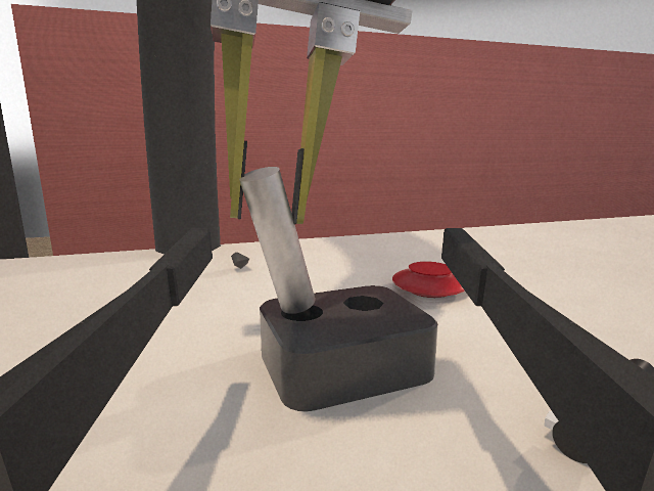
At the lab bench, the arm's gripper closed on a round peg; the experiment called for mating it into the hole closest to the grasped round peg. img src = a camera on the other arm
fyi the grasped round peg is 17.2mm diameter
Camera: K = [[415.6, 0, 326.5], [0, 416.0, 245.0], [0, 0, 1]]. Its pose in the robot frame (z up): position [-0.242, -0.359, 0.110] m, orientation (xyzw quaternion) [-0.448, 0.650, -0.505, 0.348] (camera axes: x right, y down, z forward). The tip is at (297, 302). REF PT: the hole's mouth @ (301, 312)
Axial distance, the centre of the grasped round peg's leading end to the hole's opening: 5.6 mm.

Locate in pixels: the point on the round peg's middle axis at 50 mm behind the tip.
(269, 208)
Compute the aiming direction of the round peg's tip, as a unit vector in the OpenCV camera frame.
[0.21, 0.87, 0.44]
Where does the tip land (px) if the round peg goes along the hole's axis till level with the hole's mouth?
(298, 313)
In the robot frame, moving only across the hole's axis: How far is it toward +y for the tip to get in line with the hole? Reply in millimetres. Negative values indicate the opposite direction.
-2.2
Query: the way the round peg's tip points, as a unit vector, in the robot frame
[0.12, -0.27, -0.95]
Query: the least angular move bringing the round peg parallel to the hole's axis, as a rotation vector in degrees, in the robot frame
[16, 7, 0]
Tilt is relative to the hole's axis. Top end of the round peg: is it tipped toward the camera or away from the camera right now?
toward
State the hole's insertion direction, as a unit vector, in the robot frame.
[0.00, 0.00, -1.00]
